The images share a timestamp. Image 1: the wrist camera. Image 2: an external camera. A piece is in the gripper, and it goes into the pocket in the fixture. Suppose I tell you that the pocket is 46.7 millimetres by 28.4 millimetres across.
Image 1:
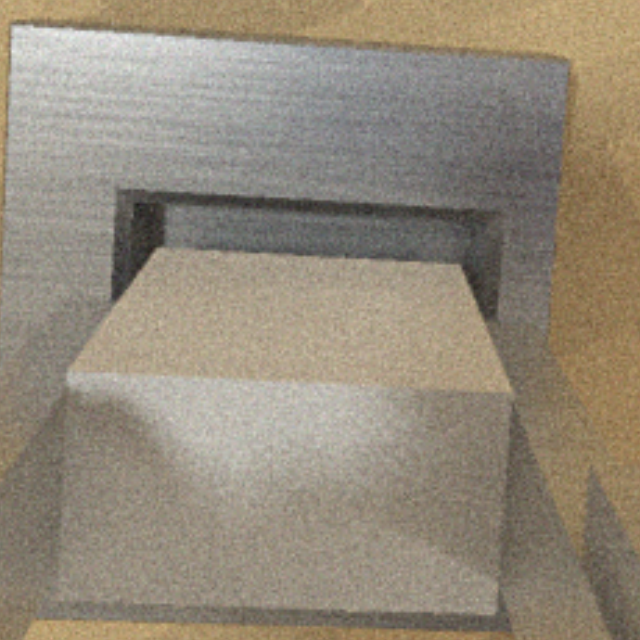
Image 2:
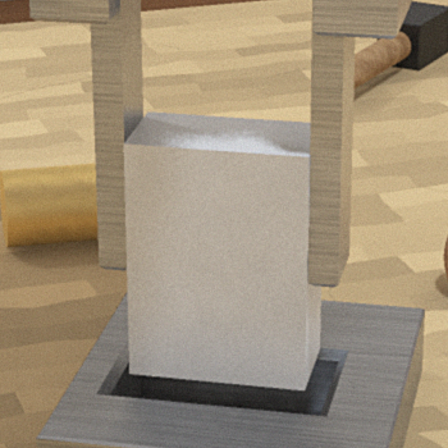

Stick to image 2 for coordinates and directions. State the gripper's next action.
It's lined up and straight, so push it straight in.
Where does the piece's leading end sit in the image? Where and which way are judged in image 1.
(305, 334)
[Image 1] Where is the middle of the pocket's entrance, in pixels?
(305, 321)
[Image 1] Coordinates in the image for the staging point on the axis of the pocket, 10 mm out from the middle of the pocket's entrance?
(303, 341)
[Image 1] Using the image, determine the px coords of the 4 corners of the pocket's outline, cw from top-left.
(131, 204), (489, 225), (473, 433), (120, 417)
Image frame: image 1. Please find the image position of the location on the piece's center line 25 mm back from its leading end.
(298, 394)
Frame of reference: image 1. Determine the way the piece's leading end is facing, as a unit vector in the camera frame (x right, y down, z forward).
[-0.08, -0.09, 0.99]
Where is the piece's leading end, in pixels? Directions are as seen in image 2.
(225, 361)
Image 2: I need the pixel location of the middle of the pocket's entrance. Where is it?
(225, 371)
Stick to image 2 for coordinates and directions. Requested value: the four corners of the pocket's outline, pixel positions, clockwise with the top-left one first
(139, 335), (338, 353), (318, 411), (107, 391)
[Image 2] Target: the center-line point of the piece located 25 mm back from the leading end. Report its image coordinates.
(225, 258)
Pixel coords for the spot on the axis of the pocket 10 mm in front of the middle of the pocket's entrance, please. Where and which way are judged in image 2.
(225, 331)
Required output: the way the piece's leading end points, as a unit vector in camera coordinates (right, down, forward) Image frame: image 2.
[0.01, 0.90, 0.43]
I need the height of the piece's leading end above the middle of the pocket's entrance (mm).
2.0
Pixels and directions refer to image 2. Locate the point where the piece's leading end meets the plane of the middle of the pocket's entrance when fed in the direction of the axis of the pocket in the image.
(225, 369)
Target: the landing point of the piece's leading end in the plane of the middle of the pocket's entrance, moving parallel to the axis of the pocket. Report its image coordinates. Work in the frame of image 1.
(305, 329)
